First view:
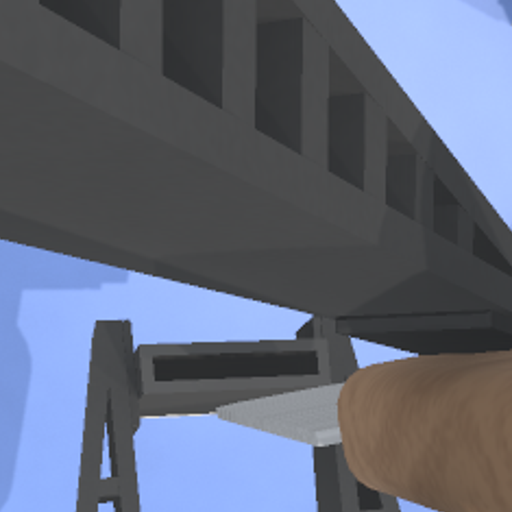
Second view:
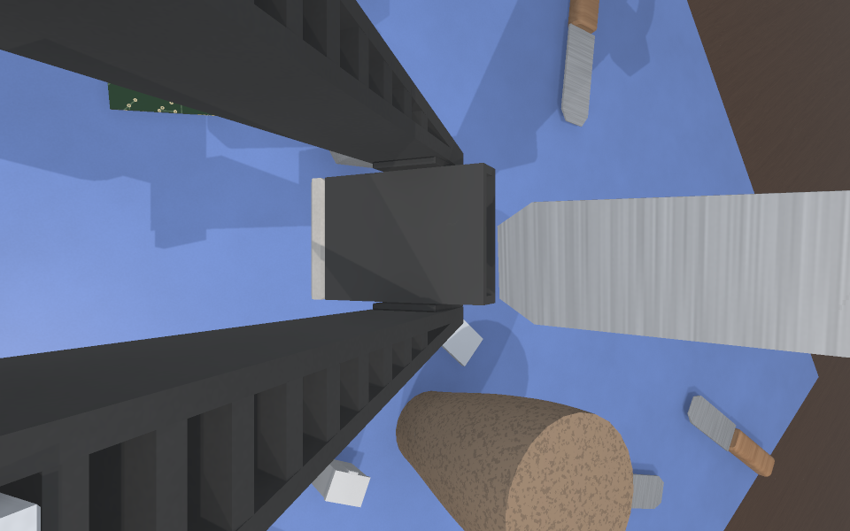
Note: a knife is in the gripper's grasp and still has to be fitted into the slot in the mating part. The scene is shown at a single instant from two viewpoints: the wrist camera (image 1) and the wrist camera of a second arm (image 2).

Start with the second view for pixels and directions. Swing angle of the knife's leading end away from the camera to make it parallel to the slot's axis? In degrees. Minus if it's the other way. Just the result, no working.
-8.2

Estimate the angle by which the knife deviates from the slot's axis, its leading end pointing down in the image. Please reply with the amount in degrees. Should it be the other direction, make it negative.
-1.7

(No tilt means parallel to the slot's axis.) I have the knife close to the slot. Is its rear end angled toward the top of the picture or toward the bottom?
Bottom

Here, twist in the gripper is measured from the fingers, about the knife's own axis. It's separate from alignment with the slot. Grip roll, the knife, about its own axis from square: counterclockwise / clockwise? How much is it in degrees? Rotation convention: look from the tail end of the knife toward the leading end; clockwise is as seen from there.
13.4 deg counterclockwise

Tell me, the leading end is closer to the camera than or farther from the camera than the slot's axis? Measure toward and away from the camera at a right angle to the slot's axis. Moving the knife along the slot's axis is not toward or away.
Closer

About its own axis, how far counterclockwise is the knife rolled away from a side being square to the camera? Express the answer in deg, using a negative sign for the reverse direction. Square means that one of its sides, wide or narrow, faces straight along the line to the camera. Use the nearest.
8.5

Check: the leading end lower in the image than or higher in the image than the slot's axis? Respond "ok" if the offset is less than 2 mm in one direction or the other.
Lower

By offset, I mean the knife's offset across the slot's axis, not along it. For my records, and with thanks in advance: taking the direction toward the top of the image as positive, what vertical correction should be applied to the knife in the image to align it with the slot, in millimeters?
+6.0 mm

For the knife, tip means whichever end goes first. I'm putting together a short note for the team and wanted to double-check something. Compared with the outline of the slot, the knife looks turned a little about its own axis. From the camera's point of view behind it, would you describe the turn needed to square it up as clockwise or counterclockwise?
Clockwise

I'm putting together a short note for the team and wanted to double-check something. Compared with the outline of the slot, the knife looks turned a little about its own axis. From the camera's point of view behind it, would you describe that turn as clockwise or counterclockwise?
Counterclockwise
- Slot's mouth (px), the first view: (237, 365)
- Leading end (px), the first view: (282, 396)
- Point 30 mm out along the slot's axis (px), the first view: (268, 338)
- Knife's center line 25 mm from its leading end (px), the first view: (320, 402)
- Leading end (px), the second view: (499, 262)
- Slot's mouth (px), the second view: (489, 235)
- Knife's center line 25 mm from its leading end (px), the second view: (621, 266)
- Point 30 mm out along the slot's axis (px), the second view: (631, 231)
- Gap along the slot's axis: 4.2 mm
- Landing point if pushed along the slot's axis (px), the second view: (480, 262)
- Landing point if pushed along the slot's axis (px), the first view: (277, 399)

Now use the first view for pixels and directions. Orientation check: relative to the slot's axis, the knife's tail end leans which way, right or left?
Right

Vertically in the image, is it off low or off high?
Low

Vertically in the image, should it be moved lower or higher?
Higher

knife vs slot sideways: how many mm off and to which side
6.7 mm, right

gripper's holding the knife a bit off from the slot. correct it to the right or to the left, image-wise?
to the left
